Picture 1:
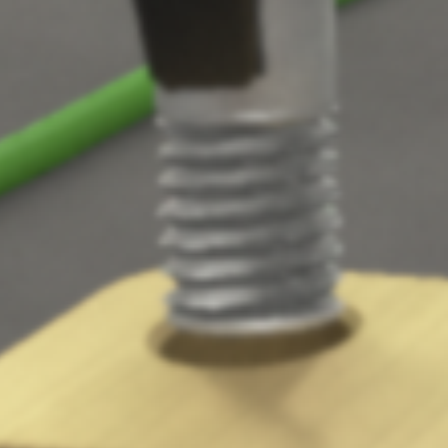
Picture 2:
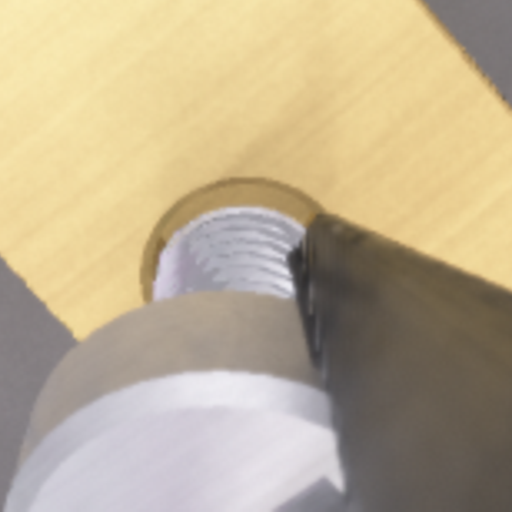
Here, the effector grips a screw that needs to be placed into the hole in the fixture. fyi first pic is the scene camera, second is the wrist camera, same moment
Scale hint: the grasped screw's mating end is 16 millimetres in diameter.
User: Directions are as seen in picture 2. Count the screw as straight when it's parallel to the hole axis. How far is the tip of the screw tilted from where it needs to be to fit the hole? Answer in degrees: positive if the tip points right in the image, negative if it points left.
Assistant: +6.0°

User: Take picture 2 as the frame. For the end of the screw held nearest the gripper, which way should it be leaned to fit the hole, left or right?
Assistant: right

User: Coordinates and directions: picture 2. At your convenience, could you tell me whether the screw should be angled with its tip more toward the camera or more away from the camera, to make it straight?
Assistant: Away
